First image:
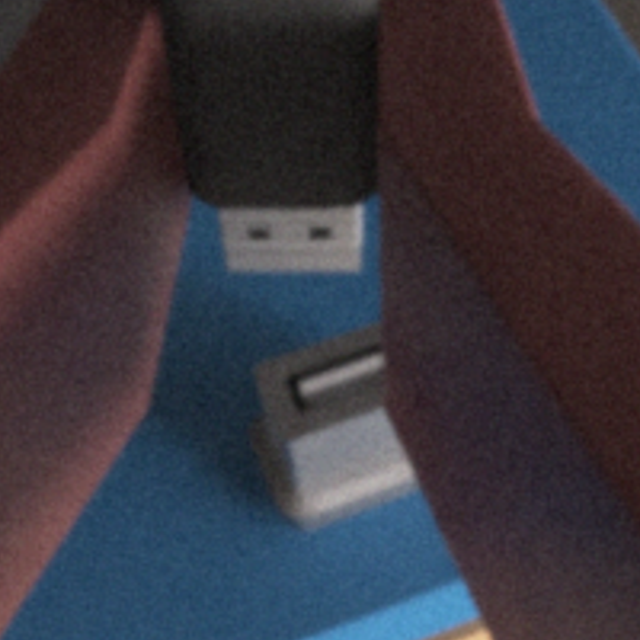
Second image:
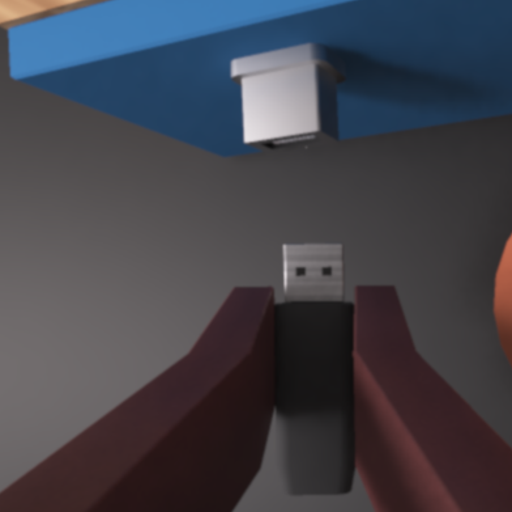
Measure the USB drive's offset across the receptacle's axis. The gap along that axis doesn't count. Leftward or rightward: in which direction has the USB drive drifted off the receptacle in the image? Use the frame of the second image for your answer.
Rightward
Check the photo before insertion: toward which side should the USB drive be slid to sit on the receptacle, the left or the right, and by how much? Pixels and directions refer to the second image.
The left, 3.6 mm
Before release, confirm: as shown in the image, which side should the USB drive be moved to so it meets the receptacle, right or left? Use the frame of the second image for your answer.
Left
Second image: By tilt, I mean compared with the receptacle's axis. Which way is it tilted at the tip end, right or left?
right
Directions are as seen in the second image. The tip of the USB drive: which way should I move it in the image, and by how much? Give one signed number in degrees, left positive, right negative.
2°
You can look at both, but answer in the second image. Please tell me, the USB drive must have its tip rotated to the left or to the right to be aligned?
To the left.
